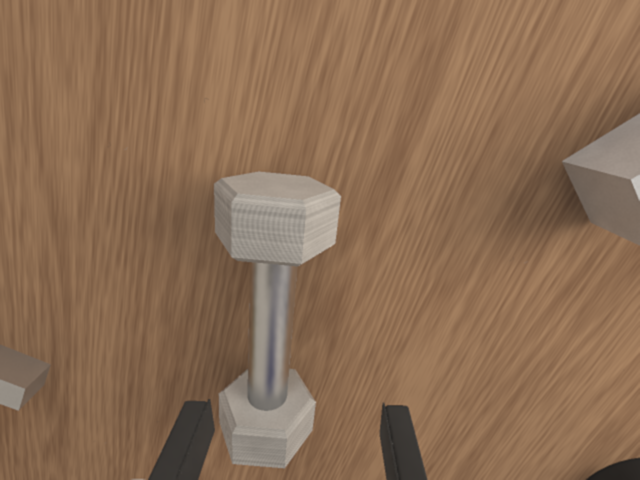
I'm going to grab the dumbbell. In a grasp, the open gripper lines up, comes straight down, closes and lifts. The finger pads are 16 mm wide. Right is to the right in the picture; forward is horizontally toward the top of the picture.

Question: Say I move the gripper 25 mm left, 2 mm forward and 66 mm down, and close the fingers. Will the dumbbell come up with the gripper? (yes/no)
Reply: yes

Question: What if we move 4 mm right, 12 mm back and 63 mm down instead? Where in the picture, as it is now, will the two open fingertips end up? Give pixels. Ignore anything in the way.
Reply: [258, 334] and [370, 336]

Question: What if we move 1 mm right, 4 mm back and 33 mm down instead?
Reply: [237, 362] and [371, 364]

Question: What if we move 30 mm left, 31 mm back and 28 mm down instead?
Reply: [178, 411] and [306, 414]

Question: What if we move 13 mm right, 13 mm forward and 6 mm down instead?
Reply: [248, 378] and [416, 381]

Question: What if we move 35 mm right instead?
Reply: [306, 416] and [475, 420]

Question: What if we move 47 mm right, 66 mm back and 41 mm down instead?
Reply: [333, 440] and [447, 443]
